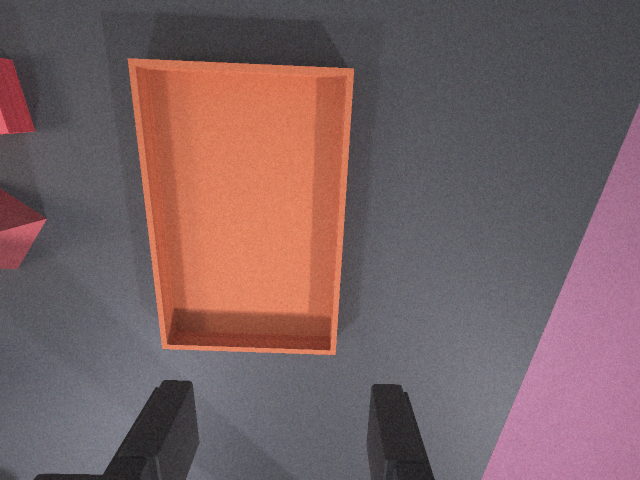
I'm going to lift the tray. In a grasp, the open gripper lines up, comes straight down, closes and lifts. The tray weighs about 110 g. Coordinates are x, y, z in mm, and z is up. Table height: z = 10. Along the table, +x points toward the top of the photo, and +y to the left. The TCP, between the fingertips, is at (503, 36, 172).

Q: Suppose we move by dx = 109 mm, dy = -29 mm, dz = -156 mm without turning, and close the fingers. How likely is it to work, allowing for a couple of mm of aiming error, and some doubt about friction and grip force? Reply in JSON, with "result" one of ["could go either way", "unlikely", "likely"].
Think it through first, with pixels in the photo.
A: Open fingertips: (304, 82) and (391, 85)
Their height above the table: 6 mm
Way in: a finger hits the tray at (287, 73).
Answer: {"result": "unlikely"}

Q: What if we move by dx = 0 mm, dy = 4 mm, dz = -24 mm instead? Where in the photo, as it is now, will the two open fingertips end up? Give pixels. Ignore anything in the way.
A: (205, 364) and (348, 367)

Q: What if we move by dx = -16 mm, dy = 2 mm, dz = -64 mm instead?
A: (236, 339) and (346, 341)
